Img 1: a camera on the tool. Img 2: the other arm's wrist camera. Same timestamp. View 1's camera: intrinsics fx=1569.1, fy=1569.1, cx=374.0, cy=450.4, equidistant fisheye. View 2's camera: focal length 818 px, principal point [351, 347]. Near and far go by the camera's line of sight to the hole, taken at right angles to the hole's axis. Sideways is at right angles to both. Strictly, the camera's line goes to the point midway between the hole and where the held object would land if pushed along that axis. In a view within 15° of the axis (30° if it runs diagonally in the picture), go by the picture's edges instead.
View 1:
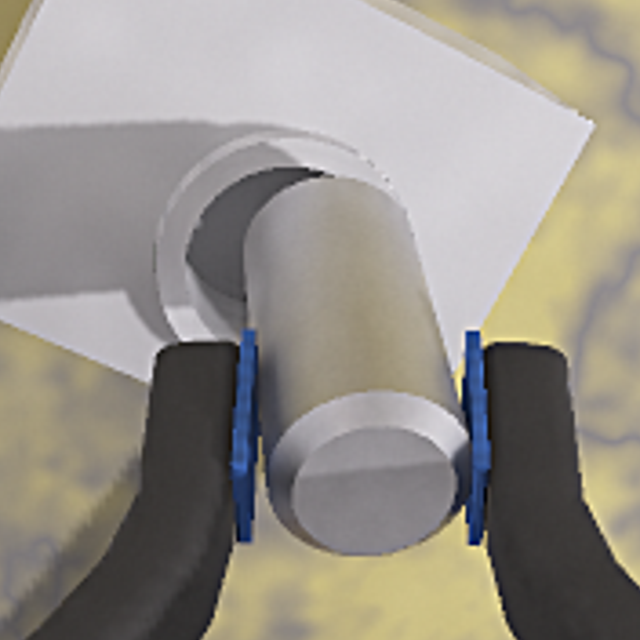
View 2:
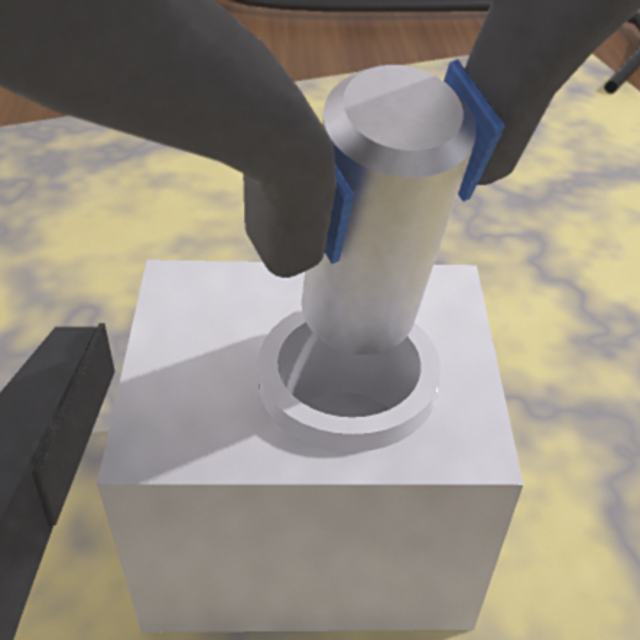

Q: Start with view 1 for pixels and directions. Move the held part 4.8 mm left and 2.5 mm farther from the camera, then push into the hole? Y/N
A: No. Tilt the held part's rear end 7.4° right and 11.1° closer to the camera, pivoting on its tip. Then make that move, and slide it straight in.
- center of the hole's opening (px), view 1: [287, 266]
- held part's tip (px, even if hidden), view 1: [327, 242]
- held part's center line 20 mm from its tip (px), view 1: [347, 350]
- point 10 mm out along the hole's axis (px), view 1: [299, 296]
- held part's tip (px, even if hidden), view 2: [357, 312]
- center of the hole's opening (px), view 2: [349, 361]
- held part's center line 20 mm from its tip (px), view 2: [376, 228]
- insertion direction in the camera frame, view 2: [-0.05, 0.70, 0.71]
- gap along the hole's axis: 5.4 mm
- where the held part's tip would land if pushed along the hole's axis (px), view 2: [355, 337]
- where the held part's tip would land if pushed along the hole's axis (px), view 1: [319, 228]
